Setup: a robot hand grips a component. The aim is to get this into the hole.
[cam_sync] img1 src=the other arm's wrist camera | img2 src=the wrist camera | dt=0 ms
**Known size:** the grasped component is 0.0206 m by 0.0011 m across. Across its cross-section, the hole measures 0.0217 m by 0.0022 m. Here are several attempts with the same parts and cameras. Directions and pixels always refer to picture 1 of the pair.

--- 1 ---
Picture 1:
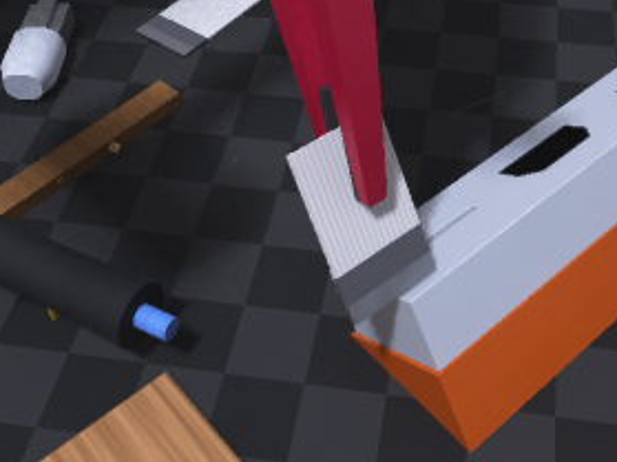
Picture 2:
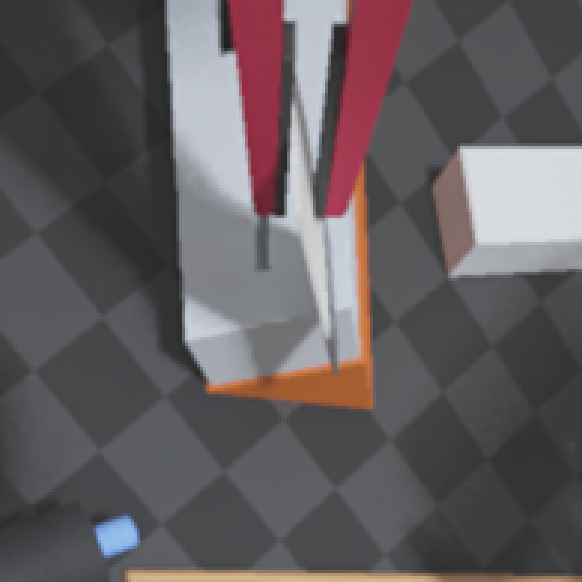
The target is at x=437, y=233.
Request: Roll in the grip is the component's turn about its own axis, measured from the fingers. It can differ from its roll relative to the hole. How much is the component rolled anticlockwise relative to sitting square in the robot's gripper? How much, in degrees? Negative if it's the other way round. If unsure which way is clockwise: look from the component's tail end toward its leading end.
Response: 6

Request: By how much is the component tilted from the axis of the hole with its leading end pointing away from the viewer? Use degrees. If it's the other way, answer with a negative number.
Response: -2

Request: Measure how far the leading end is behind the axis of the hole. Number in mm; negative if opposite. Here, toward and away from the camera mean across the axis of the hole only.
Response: -20.0
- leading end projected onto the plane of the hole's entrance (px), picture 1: x=397, y=300
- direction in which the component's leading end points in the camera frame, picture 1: [0.32, 0.90, 0.29]

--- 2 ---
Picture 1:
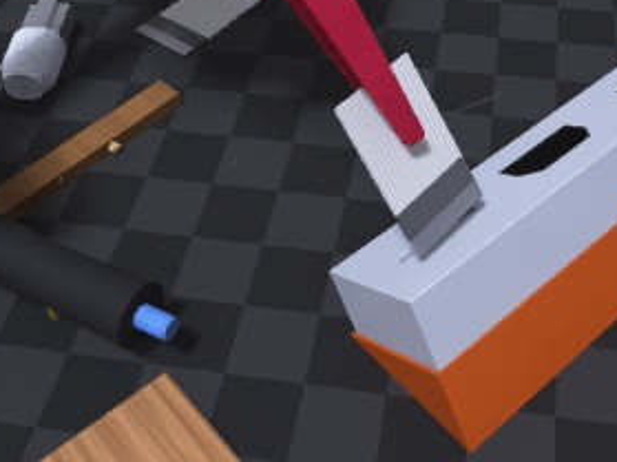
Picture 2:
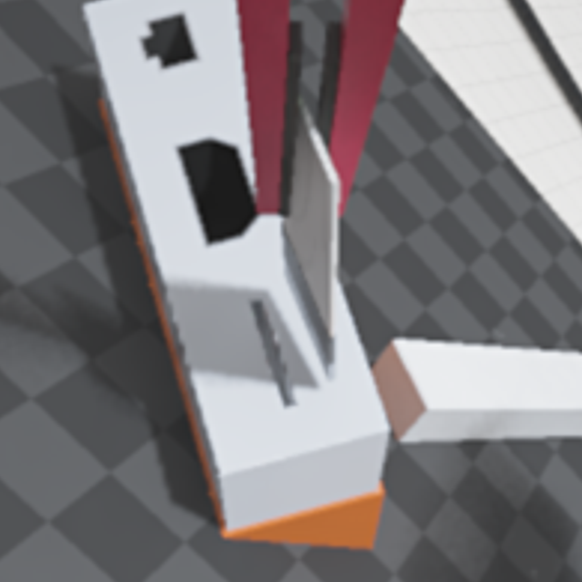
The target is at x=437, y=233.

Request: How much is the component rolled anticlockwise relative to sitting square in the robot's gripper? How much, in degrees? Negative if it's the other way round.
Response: 22

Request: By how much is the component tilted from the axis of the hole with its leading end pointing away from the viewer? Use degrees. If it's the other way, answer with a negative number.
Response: -1

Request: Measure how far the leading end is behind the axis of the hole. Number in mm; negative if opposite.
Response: -5.4
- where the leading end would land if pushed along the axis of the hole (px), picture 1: x=456, y=238
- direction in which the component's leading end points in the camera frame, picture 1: [0.47, 0.83, 0.29]

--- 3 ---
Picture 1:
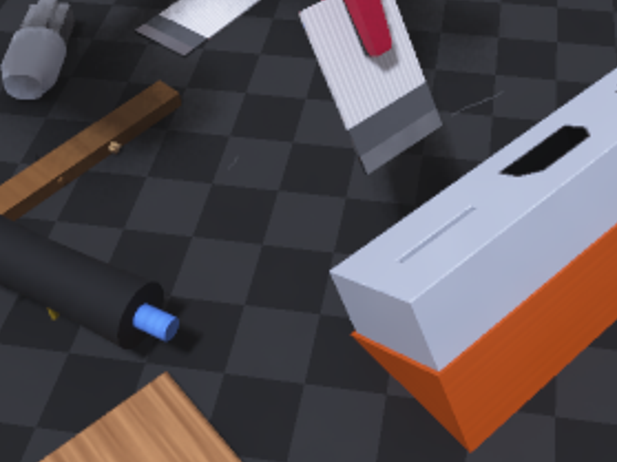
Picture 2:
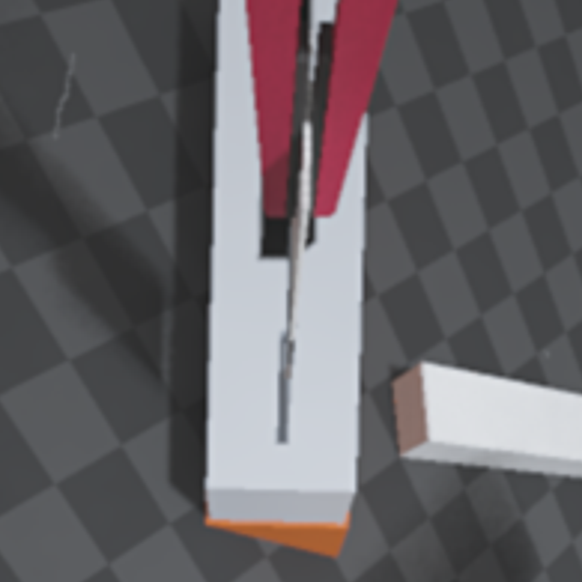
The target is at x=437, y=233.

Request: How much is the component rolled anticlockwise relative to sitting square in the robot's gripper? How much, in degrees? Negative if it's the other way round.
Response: 0

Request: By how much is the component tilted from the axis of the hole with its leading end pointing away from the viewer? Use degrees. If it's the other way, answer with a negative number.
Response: 0

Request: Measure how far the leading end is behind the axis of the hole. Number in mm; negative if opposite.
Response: 0.0
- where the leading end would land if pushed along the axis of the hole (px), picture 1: x=437, y=233
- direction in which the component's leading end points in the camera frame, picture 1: [0.36, 0.88, 0.32]
